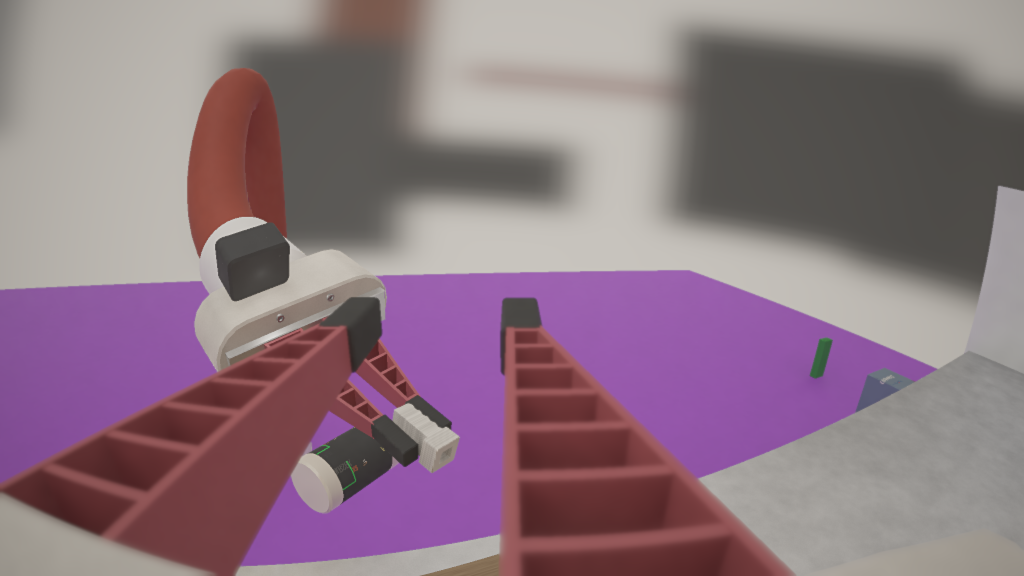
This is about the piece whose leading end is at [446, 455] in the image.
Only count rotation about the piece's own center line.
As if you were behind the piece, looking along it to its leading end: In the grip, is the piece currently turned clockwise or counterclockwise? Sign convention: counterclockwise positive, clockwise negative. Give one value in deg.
+12

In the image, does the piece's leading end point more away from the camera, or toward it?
Toward

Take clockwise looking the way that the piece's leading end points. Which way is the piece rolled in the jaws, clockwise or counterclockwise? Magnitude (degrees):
Counterclockwise, 12°

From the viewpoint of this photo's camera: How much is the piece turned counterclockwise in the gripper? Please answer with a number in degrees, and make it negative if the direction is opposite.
-12
